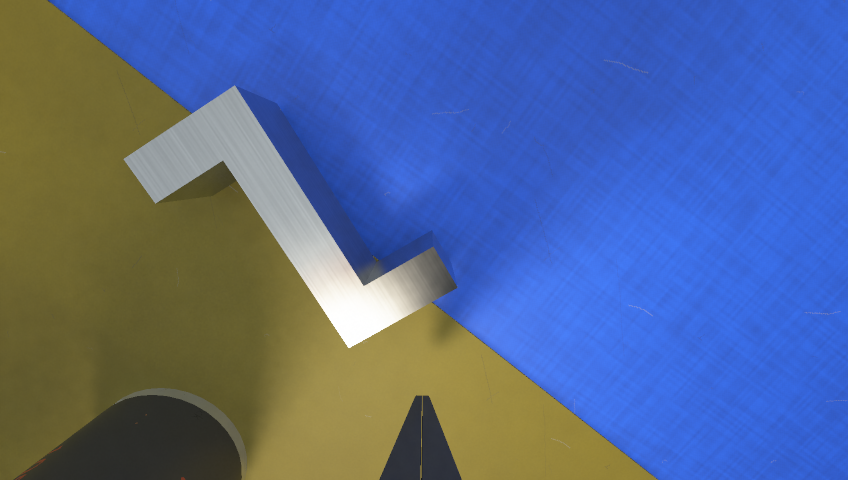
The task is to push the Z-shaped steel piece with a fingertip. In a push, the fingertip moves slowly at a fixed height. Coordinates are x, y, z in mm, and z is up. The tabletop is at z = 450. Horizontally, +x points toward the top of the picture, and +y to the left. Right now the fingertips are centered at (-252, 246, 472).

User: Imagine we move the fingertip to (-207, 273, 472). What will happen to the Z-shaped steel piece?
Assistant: It slides along with almost no turn.
